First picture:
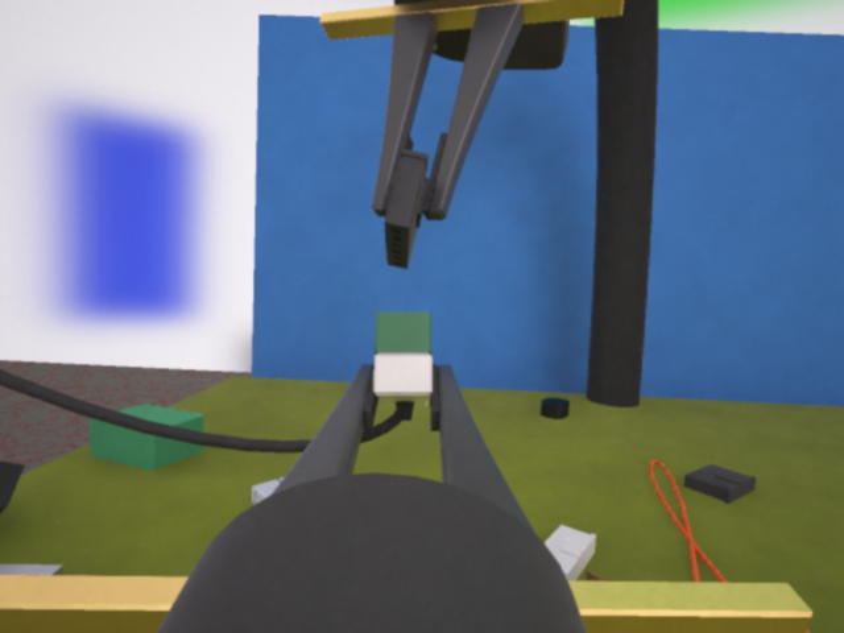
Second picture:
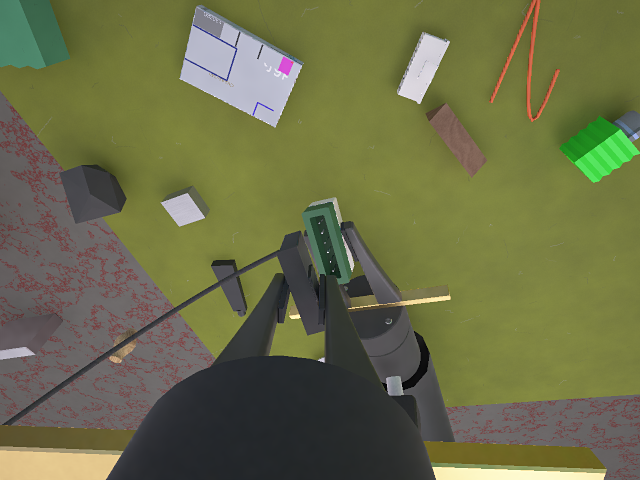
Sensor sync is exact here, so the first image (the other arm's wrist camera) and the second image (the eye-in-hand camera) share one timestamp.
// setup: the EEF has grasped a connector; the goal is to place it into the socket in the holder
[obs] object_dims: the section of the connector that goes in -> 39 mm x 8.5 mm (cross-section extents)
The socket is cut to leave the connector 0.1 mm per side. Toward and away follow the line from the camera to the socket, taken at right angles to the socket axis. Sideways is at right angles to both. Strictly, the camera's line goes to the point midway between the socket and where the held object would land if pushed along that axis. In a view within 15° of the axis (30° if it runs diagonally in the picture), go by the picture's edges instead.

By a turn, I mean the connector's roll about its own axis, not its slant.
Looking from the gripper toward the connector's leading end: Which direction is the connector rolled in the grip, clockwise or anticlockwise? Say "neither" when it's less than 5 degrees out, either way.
Anticlockwise
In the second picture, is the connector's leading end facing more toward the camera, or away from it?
Away
